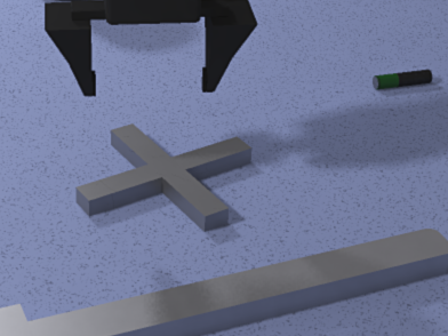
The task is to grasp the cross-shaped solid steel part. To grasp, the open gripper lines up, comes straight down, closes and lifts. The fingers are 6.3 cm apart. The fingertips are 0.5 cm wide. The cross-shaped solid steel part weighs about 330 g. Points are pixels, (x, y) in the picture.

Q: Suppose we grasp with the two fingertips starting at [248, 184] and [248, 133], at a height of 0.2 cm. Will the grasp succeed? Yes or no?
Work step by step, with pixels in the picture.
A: Way in: clear.
The fingers overlap it by 0.9 cm from their tips.
They meet a corner or a slope.
That's too steep for friction to hold.
Answer: No
